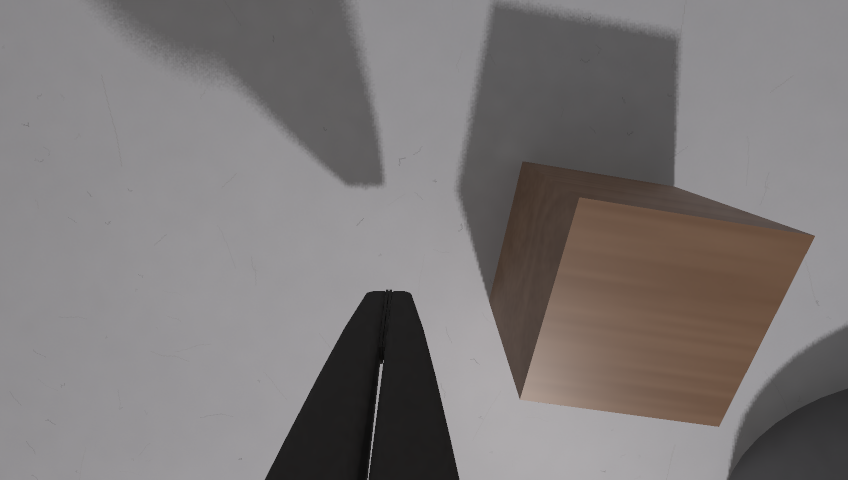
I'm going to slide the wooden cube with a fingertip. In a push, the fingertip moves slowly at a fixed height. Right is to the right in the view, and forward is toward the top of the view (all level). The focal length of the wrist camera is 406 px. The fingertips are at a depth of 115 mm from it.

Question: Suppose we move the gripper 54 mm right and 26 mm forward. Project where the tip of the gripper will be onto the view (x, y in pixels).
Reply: (594, 207)

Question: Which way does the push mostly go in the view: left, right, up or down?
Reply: right

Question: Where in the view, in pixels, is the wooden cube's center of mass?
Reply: (608, 277)

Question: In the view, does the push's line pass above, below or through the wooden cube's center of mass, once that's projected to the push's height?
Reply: Above it

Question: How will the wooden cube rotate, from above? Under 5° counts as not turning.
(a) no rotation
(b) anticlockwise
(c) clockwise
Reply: c

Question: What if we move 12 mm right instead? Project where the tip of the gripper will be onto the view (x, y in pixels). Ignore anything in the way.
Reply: (432, 297)
